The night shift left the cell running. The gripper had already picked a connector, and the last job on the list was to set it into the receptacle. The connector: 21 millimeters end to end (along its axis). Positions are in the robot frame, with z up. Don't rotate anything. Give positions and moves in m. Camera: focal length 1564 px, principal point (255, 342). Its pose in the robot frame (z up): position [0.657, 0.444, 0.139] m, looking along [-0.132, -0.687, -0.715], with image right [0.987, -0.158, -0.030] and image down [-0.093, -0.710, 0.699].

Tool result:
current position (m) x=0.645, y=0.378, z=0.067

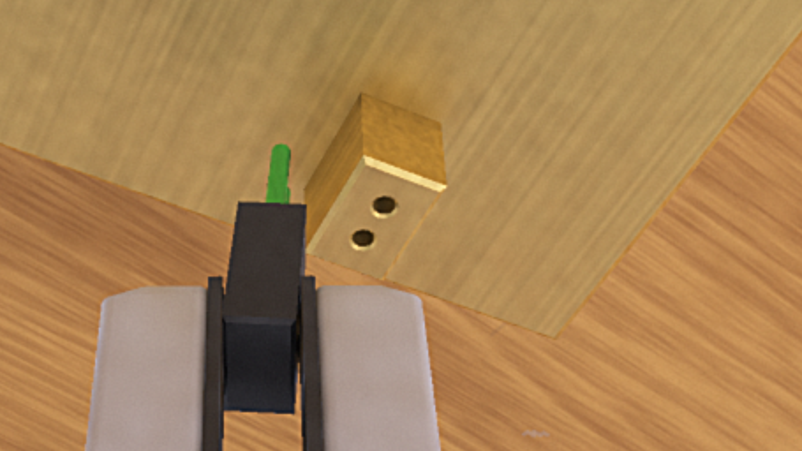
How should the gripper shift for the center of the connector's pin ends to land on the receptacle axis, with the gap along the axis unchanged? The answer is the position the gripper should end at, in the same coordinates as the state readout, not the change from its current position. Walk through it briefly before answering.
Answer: Now at x=0.645, y=0.378, z=0.067
Move by x=0.006, y=-0.007, z=0.000
x: 0.645 + 0.006 = 0.651
y: 0.378 - 0.007 = 0.371
z: 0.067 + 0.000 = 0.067
Answer: x=0.651, y=0.371, z=0.067
